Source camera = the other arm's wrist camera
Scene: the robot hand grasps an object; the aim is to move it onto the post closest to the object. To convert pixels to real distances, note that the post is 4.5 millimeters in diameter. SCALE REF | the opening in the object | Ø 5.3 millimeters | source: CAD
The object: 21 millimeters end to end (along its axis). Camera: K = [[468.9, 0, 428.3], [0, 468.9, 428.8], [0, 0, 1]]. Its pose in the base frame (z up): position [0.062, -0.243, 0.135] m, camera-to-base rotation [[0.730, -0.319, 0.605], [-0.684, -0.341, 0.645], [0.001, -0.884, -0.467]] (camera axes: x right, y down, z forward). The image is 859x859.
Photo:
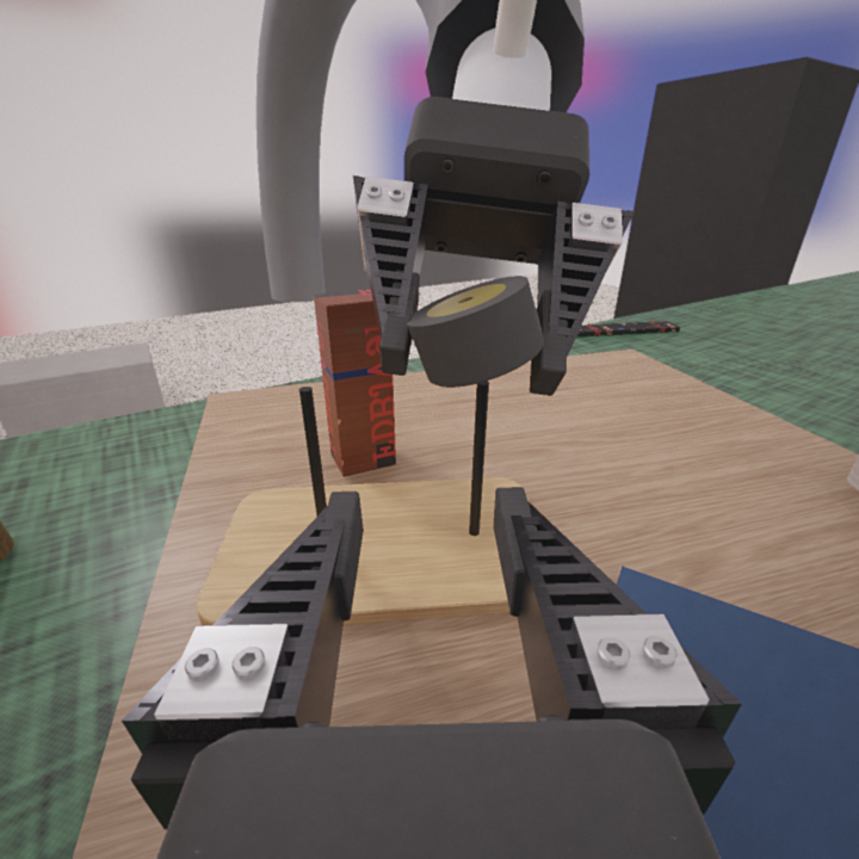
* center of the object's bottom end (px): (484, 359)
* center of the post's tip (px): (483, 382)
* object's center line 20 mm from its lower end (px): (466, 303)
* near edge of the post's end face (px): (482, 385)
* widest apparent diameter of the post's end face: 13 px
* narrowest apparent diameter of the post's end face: 5 px
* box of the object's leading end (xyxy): [428, 334, 544, 388]
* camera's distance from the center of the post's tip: 16.5 cm
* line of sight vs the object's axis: 71.3°
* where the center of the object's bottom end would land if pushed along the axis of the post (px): (483, 384)
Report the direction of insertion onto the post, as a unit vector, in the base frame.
[0.00, 0.00, -1.00]
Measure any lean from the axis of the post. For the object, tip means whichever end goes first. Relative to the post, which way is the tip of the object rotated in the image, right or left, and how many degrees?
Right, 20.1 degrees
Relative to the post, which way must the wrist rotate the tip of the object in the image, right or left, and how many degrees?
Left, 20.1 degrees
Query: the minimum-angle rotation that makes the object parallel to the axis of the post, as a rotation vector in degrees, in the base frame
[15, 13, 0]
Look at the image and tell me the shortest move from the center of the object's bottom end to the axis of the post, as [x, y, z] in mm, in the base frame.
[1.0, 1.1, 0.0]
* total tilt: 20.1°
